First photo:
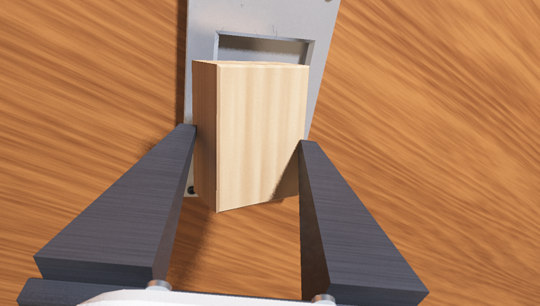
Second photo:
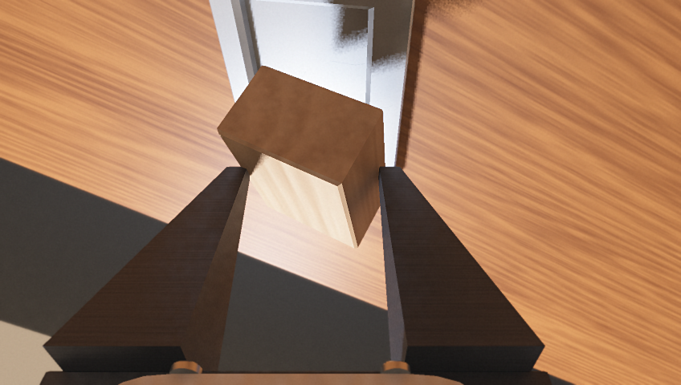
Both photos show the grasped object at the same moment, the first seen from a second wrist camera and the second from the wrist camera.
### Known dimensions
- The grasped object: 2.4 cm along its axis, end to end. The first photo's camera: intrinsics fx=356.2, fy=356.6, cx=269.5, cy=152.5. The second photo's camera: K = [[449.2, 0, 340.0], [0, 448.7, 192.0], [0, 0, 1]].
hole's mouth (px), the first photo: (258,98)
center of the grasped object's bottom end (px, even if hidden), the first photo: (234,125)
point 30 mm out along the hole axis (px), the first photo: (271,128)
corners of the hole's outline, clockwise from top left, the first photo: (219,35), (310,44), (288,148), (210,147)
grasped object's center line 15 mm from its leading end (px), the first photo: (252,133)
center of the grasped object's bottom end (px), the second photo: (333,135)
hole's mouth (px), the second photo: (307,81)
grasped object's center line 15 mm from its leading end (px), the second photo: (310,174)
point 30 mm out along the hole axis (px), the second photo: (285,139)
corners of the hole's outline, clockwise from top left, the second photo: (236,1), (367,12), (363,145), (263,132)
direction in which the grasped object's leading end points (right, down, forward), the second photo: [0.47, -0.82, 0.31]
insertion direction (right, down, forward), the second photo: [0.19, -0.76, 0.62]
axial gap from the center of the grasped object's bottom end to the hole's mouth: 27 mm
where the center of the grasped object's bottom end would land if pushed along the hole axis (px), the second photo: (348,84)
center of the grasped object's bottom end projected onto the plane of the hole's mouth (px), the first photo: (227,98)

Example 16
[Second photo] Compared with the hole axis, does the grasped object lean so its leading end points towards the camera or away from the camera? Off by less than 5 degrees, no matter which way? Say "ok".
towards

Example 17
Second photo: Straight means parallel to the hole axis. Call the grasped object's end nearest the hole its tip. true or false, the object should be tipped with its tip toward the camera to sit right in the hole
false

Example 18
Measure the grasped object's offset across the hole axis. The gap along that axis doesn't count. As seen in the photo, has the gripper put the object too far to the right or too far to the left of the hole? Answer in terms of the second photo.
It has put it too far to the right.

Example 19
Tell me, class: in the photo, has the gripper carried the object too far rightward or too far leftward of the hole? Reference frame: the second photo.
It has carried it too far rightward.

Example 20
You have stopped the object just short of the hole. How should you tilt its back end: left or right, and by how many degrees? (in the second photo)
Right, 12°

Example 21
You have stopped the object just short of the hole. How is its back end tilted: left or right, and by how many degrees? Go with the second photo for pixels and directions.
Left, 12°

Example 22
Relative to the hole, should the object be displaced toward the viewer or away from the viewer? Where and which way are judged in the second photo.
Away from the viewer
